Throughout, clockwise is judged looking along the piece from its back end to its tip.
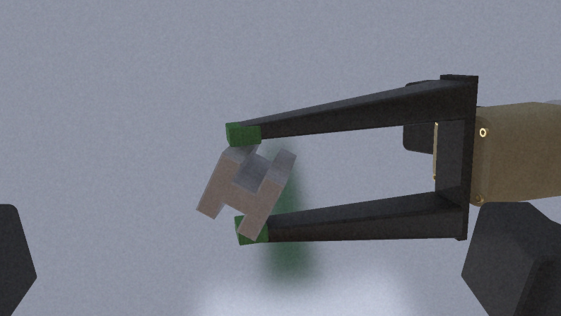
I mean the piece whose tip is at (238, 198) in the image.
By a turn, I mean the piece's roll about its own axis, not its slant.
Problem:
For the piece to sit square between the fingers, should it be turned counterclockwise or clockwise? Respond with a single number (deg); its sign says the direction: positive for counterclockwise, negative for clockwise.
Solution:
-30
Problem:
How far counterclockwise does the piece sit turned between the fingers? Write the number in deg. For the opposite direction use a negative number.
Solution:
30
